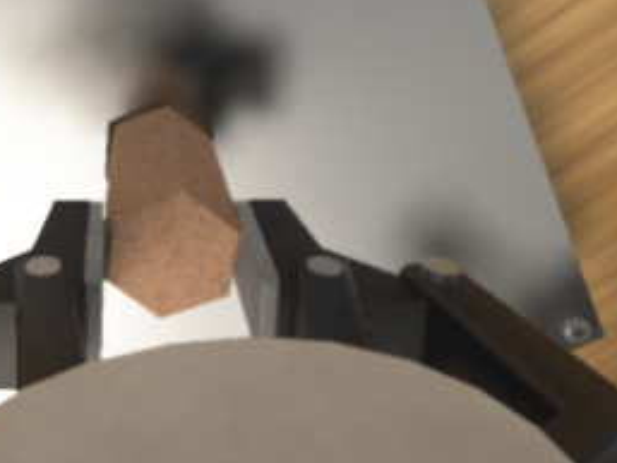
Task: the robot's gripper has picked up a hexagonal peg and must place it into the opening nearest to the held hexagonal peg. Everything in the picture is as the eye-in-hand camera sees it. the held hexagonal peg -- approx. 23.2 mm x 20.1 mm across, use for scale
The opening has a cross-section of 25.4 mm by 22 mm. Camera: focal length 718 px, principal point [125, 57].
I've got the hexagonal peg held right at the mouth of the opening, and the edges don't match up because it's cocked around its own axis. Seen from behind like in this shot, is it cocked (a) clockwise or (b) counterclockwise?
a
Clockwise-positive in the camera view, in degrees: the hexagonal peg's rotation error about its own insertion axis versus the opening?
5°
